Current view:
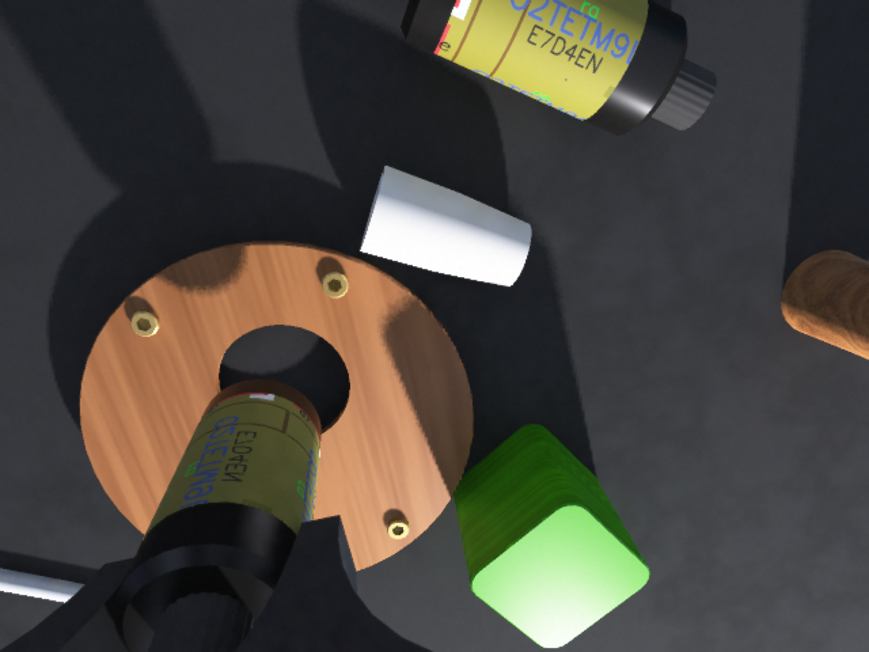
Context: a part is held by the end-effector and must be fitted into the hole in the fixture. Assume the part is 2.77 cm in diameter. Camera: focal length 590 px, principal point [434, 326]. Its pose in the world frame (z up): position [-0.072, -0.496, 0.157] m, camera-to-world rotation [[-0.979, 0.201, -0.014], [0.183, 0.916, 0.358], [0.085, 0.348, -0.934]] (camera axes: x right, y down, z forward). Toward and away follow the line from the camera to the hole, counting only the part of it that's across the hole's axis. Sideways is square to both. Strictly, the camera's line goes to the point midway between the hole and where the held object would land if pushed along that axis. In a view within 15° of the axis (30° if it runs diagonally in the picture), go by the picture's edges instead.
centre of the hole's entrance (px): [283, 386]
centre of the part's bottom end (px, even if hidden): [263, 427]
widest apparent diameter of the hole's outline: 134 px
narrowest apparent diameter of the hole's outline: 117 px
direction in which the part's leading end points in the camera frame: [-0.12, -0.36, 0.93]
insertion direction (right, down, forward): [-0.08, -0.35, 0.93]
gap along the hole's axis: 20.3 mm
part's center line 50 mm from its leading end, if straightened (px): [205, 585]
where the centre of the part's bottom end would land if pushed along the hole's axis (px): [277, 389]
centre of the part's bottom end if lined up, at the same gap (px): [270, 423]
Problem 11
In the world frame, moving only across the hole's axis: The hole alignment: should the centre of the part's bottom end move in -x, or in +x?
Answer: -x
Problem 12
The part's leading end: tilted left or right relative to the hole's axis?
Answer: left
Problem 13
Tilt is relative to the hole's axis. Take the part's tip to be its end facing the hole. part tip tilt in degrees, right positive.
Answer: -2.4
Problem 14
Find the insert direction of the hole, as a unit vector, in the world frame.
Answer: [0.00, 0.00, -1.00]
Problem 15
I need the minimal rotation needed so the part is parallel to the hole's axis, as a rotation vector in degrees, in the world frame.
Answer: [1, 2, 0]
